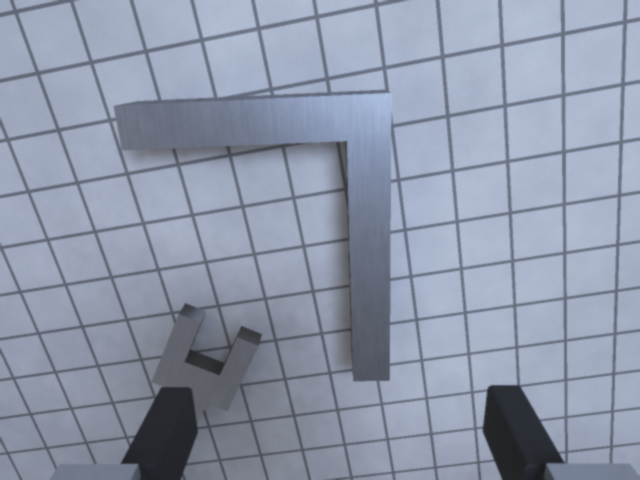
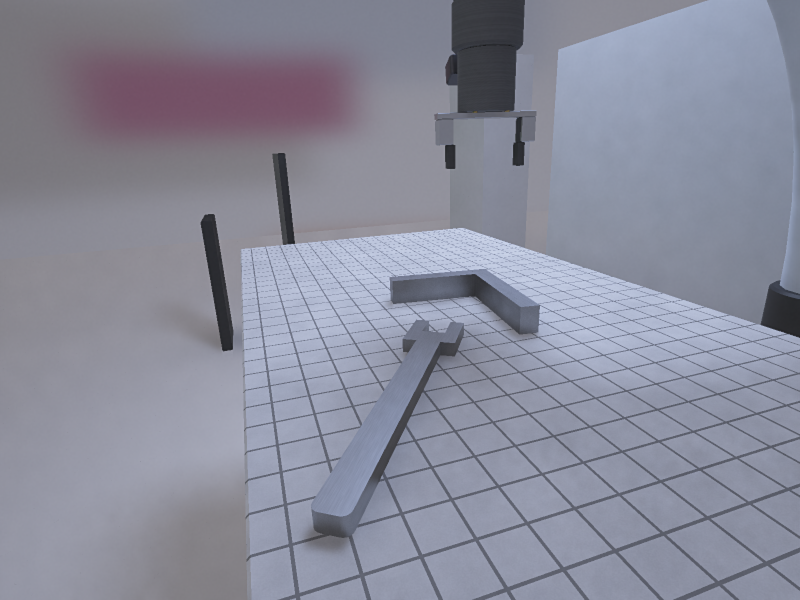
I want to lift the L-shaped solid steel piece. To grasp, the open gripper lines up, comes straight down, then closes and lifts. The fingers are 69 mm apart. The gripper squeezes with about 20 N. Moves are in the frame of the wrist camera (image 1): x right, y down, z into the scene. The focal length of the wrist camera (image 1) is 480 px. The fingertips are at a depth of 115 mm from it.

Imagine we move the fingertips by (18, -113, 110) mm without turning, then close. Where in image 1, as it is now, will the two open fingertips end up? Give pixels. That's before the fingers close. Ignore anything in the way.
(294, 87) and (442, 83)

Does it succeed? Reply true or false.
false

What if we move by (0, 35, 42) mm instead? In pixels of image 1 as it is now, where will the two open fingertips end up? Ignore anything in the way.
(228, 470) and (439, 470)
